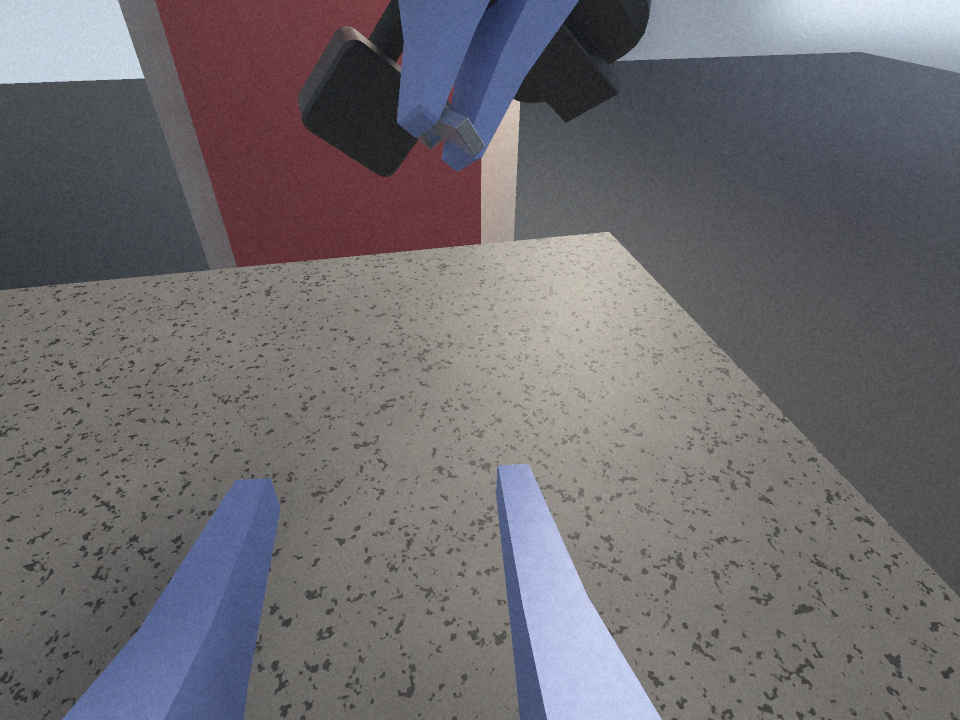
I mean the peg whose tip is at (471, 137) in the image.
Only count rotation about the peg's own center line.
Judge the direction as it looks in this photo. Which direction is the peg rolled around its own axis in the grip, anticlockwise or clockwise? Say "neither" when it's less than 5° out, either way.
Clockwise
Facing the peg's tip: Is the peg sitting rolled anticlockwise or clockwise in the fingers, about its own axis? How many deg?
15° clockwise
